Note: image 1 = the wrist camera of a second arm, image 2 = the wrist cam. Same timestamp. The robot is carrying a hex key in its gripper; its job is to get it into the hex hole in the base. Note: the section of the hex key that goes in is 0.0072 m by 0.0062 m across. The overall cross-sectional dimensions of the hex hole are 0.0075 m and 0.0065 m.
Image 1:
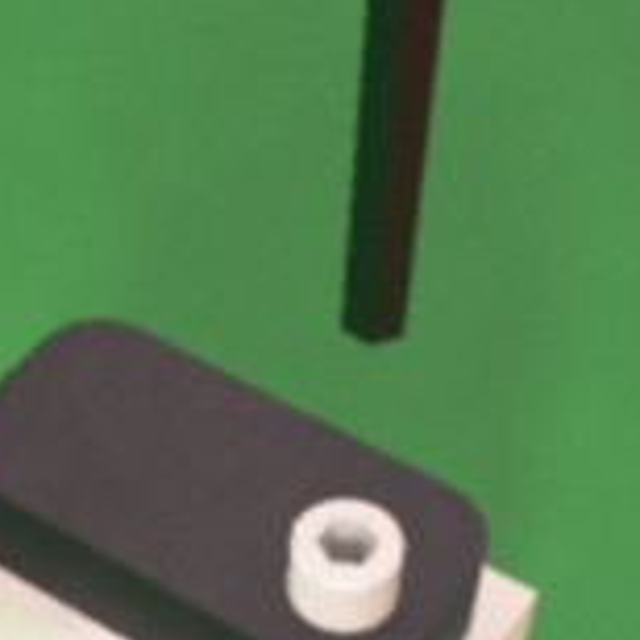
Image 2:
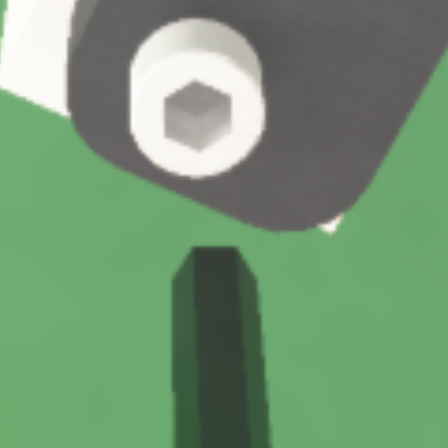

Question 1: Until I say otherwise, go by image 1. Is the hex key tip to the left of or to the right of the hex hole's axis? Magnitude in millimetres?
Right, 0.4 mm

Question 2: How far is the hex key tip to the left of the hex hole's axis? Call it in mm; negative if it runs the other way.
-0.4

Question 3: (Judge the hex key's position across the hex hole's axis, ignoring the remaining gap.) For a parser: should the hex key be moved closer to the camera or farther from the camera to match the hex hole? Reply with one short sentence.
It should be moved closer to the camera.

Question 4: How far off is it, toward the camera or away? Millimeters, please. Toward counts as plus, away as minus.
-0.8 mm
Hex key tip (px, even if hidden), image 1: [373, 323]
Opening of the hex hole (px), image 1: [348, 541]
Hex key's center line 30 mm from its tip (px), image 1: [399, 68]
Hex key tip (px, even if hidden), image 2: [214, 278]
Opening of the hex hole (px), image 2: [197, 116]
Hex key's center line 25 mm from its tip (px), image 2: [221, 427]
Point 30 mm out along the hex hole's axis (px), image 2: [203, 254]
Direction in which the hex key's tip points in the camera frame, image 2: [0.00, -0.50, 0.87]
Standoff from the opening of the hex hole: 33.8 mm
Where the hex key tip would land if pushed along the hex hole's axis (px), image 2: [206, 119]
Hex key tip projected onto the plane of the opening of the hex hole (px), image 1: [352, 536]
